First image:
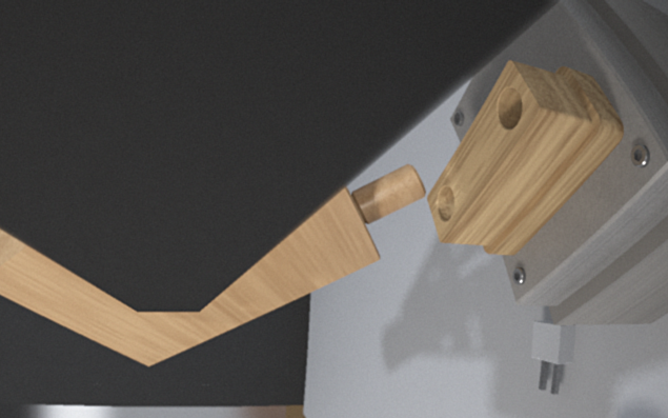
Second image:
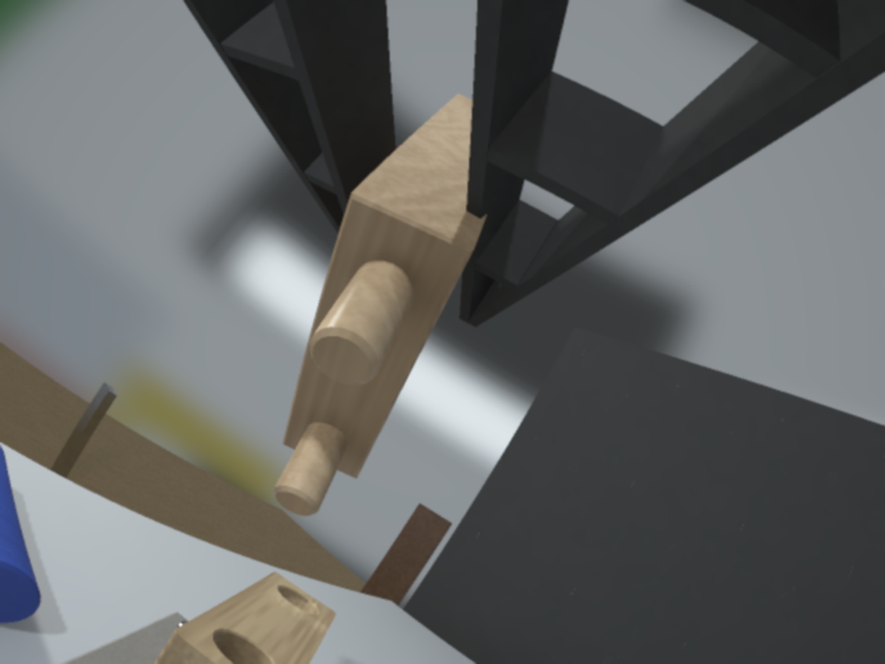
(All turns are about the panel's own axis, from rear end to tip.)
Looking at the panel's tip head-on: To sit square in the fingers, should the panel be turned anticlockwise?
yes
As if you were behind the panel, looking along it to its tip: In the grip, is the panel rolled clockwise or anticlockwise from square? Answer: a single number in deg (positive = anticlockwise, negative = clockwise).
5
